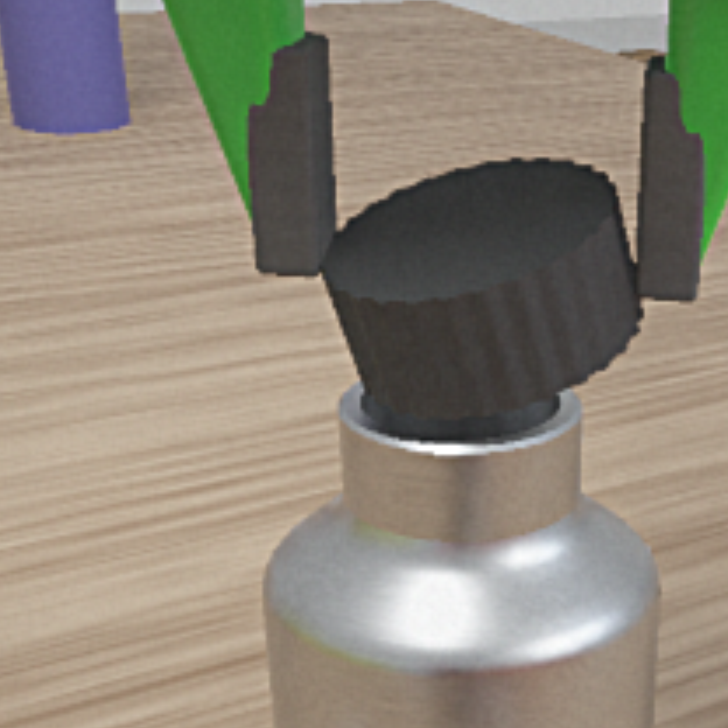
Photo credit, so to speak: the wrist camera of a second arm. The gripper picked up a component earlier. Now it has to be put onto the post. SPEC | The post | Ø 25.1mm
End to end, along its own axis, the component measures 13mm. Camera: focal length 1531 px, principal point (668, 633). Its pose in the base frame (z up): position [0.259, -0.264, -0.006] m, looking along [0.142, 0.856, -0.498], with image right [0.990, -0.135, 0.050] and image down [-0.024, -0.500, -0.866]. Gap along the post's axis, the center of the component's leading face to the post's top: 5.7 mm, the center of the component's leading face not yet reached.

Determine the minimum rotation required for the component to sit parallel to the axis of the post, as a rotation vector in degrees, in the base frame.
[-8, 15, 0]

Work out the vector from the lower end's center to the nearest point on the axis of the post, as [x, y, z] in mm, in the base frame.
[-4.3, -2.6, 0.0]

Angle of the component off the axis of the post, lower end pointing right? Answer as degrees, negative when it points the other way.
15

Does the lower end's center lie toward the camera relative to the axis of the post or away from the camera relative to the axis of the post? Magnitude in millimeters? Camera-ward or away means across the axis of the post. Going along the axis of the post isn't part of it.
Away, 3 mm

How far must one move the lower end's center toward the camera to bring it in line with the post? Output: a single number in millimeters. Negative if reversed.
3

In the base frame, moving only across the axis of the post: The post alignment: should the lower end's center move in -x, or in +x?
-x

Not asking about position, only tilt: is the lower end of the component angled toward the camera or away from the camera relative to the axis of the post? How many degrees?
Away, 9°
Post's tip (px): (461, 400)
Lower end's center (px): (501, 338)
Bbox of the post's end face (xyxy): [342, 360, 577, 446]
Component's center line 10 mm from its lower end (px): (475, 250)
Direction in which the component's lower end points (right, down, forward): [0.19, 0.75, 0.63]
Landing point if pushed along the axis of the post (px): (501, 391)
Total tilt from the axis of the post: 17°
